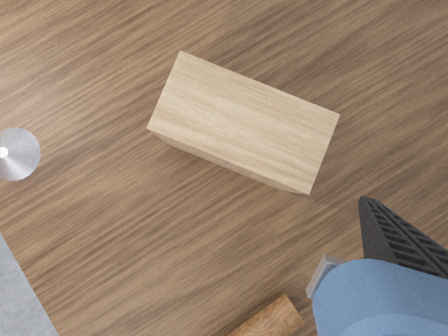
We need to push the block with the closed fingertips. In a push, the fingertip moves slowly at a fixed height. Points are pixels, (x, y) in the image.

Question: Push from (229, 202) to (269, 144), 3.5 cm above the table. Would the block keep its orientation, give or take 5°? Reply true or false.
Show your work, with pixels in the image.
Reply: In the image, it goes mostly up.
The center of mass is at (238, 131).
The push's line passes right of the center of mass.
Pushing up, right of the center of mass, turns it counterclockwise.
Answer: false
